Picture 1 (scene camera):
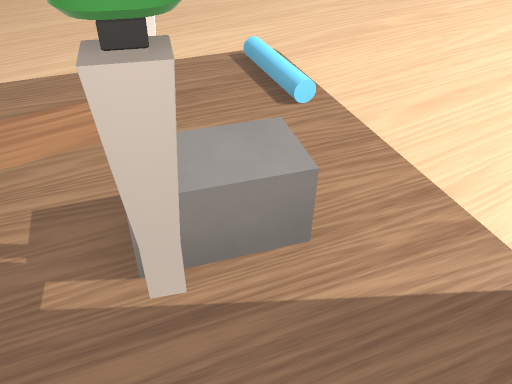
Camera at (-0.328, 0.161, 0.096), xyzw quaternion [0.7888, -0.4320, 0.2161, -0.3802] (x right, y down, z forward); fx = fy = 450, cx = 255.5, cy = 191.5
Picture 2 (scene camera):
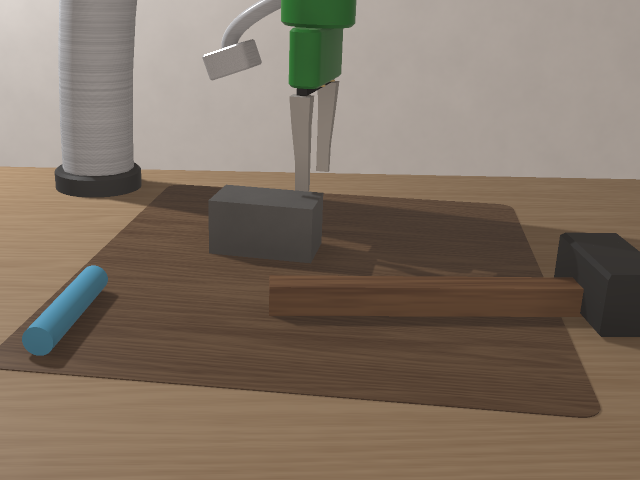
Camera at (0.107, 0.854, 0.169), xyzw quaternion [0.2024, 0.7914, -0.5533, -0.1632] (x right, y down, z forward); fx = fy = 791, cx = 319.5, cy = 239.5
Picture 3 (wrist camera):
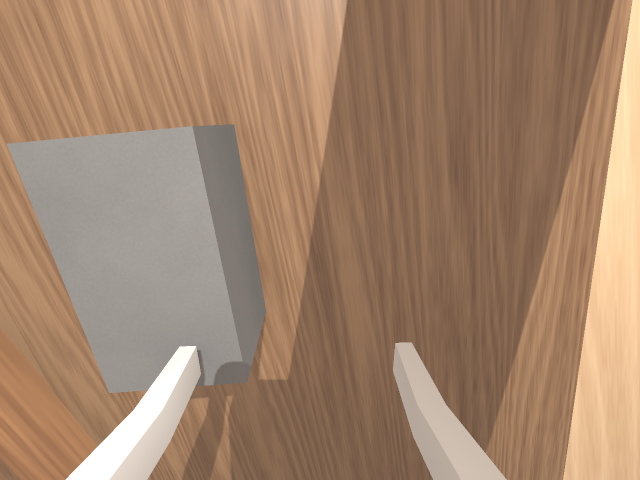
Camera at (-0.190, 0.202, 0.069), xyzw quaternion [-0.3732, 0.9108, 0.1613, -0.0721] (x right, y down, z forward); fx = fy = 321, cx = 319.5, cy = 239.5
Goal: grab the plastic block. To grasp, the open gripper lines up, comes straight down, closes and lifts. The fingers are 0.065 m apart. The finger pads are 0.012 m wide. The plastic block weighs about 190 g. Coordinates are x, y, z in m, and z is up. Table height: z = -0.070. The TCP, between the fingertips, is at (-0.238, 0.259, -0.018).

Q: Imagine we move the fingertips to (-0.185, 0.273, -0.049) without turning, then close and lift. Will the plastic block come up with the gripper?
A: Yes.
